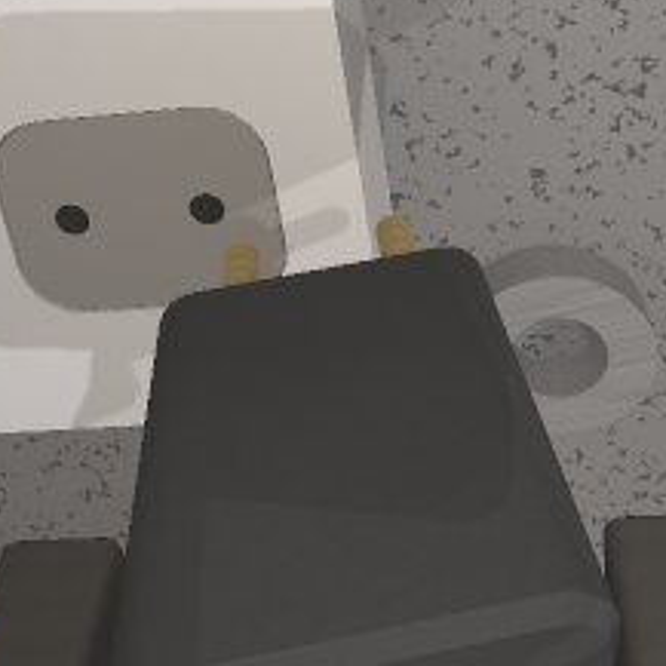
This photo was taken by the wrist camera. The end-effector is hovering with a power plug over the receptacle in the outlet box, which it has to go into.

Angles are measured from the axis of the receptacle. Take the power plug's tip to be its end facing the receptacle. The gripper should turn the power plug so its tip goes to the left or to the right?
So the tip goes to the right.

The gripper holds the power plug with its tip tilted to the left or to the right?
The tip is tilted to the left.

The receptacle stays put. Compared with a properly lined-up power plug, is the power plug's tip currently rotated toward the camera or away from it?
The tip is rotated 7° away from the camera.

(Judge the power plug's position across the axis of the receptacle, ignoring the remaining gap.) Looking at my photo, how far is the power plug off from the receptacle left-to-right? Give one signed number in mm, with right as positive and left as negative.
+23.1 mm

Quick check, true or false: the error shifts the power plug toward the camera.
True

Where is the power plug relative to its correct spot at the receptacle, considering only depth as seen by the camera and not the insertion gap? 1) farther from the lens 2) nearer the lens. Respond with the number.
2
